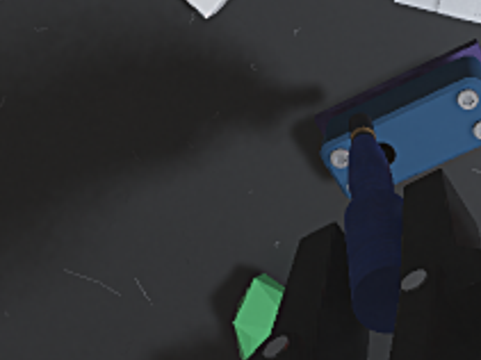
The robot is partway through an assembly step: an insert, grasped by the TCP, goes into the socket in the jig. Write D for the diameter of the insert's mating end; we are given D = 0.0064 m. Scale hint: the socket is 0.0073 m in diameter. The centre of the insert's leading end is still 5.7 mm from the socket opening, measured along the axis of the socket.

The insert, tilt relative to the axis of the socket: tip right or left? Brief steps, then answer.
Tip at (360, 123)
50 mm back along its center line: (374, 203)
If it were straight, that would be at (345, 216)
The difference has a component of 27.0 px right
At about 4.63 px/mm, that's 27.0 / 4.63 = 5.8 mm
Its back end leans asin(5.8 / 50) = 7° that way, so its tip points left
Answer: left
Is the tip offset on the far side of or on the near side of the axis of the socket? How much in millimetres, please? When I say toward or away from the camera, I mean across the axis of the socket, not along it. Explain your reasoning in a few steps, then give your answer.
Tip at (360, 123), socket at (382, 154)
Gap along the axis ≈ 5.7 mm
Pushed straight in, it lands at (361, 115)
Its miss has a component of 36.9 px to the near side
Scale that way ≈ 3.3 px/mm
Offset = 36.9 / 3.3 = 11.2 mm
Answer: near side, 11.2 mm
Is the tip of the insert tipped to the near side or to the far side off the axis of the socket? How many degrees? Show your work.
Tip at (360, 123)
50 mm back along its center line: (374, 203)
If it were straight, that would be at (345, 216)
The difference has a component of 15.0 px to the near side
At about 4.02 px/mm, that's 15.0 / 4.02 = 3.7 mm
Its back end leans asin(3.7 / 50) = 4° that way, so its tip points to the far side
Answer: far side, 4°
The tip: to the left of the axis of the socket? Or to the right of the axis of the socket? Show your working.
Tip at (360, 123), socket at (382, 154)
Gap along the axis ≈ 5.7 mm
Pushed straight in, it lands at (361, 115)
Its miss has a component of 25.1 px left
Scale that way ≈ 3.65 px/mm
Offset = 25.1 / 3.65 = 6.9 mm
Answer: left
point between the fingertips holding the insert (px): (388, 233)
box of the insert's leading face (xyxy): [348, 112, 372, 134]
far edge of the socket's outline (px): (380, 166)
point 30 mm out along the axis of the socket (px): (376, 207)
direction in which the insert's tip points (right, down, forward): [-0.16, -0.40, 0.90]
